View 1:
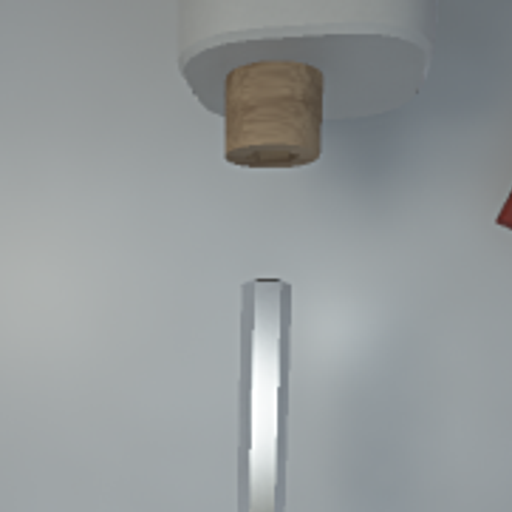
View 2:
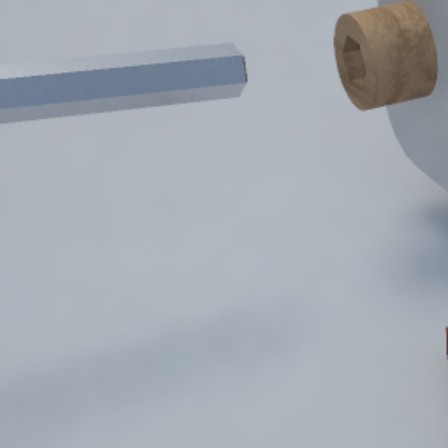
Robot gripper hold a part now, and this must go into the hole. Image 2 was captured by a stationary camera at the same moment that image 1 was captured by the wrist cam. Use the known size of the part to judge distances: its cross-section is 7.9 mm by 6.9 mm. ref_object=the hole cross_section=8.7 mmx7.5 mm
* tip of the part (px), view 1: (266, 282)
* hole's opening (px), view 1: (272, 157)
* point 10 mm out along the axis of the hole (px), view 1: (269, 226)
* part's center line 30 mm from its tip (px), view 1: (261, 472)
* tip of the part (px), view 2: (238, 69)
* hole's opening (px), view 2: (354, 62)
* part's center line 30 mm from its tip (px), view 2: (37, 90)
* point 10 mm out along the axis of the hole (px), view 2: (293, 75)
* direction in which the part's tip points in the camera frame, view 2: [0.87, -0.19, 0.45]
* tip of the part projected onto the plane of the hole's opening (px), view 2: (353, 45)
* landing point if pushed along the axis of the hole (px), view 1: (270, 152)
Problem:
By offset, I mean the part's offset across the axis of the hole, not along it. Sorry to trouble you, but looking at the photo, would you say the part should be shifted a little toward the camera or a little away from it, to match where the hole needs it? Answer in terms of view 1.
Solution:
away
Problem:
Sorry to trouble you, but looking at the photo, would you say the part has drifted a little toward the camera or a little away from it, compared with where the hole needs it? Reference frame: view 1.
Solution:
toward
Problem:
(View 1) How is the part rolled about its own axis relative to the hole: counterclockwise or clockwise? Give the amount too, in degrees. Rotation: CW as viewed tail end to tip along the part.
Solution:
clockwise, 8.9 degrees
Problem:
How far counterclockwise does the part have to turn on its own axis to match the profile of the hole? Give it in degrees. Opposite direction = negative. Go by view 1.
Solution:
+8.9
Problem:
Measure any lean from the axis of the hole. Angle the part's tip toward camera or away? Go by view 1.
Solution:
toward
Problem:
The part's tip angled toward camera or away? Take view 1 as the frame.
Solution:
away
